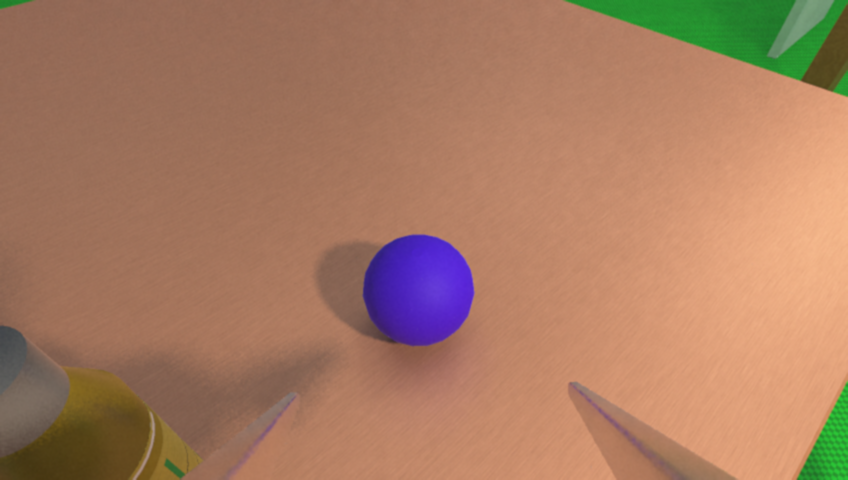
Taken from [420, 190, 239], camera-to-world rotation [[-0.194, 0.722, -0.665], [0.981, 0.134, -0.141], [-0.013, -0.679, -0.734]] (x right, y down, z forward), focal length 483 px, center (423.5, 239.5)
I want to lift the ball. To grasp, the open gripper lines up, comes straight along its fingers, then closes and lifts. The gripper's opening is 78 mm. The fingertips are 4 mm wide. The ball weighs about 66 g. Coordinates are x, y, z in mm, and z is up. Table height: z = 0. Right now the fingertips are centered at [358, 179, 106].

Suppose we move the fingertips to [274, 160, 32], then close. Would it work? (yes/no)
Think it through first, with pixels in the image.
Open fingertips: [351, 302] and [500, 296]
Their height above the table: 32 mm
Way in: clear.
The fingers overlap it by 21 mm from their tips.
Width at the pads: 54 mm
Once gripped, the pads press on it about 20° from head-on.
Weight: about 66 g
Center of mass: [418, 289]
The pads can hold that.
Answer: yes
